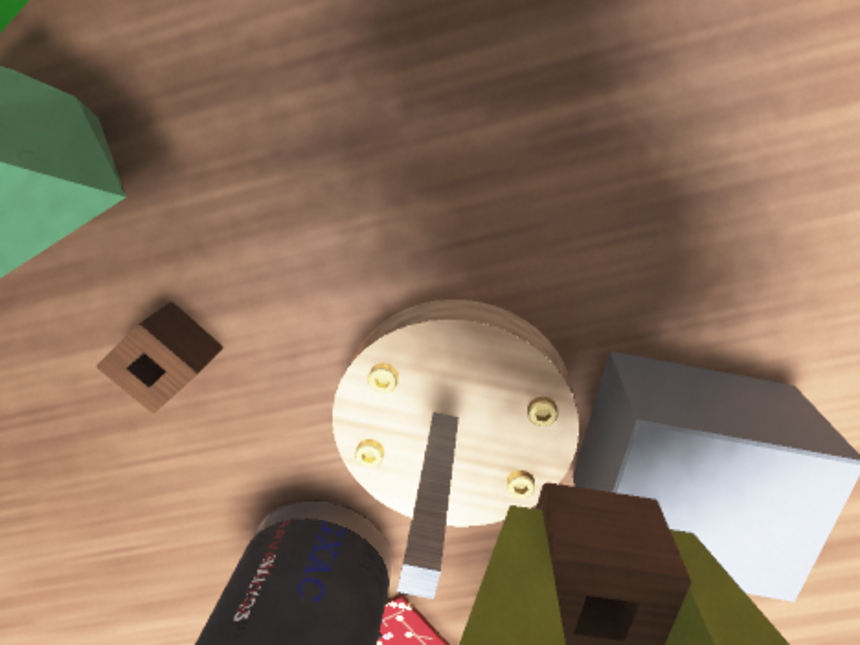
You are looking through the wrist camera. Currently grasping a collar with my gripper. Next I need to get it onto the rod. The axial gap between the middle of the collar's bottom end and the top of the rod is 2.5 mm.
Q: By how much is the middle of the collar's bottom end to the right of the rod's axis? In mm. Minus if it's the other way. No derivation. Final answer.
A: 25.7
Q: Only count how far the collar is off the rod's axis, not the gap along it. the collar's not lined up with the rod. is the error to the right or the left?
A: to the right
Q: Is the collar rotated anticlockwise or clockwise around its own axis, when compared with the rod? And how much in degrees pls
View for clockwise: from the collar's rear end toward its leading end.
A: Anticlockwise, 1 degree
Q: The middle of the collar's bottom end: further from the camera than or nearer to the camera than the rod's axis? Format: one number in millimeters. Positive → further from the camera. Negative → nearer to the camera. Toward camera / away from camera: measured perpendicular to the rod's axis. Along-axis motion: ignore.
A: -14.0
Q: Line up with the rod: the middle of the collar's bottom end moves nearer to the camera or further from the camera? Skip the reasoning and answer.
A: Further
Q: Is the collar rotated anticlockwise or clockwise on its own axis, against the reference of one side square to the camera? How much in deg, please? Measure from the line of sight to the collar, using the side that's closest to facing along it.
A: Clockwise, 25 degrees
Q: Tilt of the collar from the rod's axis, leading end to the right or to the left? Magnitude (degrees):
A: Left, 2 degrees
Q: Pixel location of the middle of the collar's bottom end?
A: (586, 534)
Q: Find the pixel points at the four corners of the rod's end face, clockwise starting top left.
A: (403, 564), (440, 571), (433, 598), (397, 591)
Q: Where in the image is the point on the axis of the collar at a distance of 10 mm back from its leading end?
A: (603, 606)
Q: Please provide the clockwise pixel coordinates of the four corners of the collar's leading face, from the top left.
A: (543, 479), (659, 497), (626, 584), (517, 568)
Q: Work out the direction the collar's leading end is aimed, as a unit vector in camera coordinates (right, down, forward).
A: [0.00, -0.29, 0.96]
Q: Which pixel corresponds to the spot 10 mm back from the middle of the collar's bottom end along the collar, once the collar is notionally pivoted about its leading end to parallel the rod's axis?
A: (599, 605)
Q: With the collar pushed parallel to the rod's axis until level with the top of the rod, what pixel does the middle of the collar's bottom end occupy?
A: (583, 519)
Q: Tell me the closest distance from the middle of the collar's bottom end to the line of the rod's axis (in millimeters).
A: 29.2 mm
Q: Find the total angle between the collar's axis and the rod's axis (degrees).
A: 3 degrees
